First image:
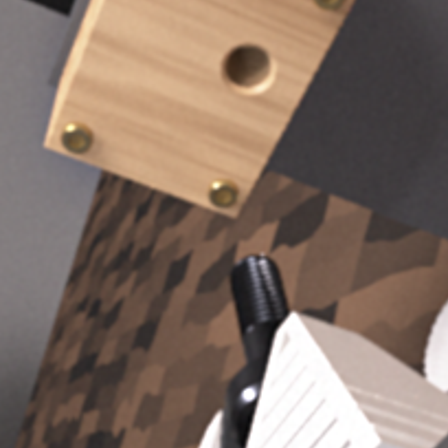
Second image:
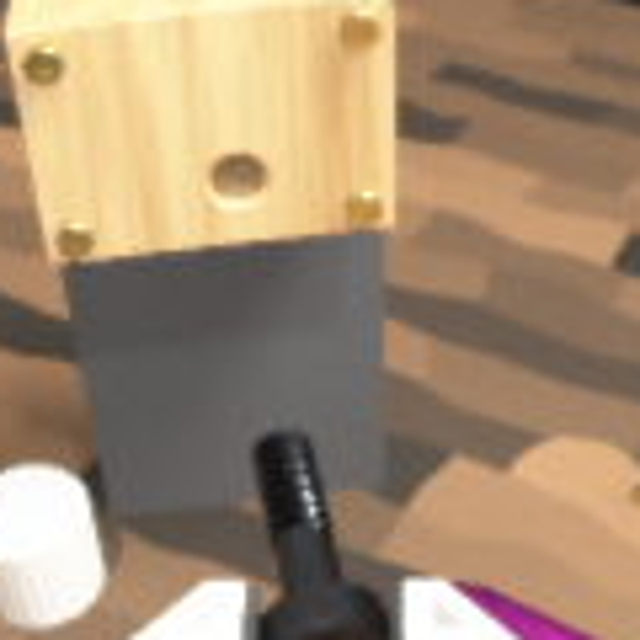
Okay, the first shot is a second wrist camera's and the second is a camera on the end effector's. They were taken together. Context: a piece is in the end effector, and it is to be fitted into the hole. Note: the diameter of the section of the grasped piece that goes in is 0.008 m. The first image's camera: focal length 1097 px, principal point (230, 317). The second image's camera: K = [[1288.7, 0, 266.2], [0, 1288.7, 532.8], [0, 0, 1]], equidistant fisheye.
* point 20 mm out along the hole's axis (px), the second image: (248, 245)
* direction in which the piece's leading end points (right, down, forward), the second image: [-0.16, -0.77, 0.61]
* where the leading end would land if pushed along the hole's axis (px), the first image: (249, 68)

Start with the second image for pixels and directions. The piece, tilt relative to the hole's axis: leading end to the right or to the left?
left

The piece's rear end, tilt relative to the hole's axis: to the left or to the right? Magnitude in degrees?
right, 3.2°
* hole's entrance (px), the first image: (248, 69)

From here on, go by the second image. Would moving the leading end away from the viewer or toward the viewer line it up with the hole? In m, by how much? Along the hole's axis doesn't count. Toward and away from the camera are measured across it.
toward, 0.0001 m
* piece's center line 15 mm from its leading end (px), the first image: (268, 337)
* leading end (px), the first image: (254, 274)

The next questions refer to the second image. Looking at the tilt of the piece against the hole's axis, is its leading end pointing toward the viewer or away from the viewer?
toward
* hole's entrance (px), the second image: (238, 180)
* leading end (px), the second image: (281, 448)
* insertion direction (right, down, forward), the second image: [-0.09, -0.72, 0.69]
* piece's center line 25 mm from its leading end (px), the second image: (317, 608)
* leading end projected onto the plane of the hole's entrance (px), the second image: (239, 181)
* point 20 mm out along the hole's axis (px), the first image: (249, 119)
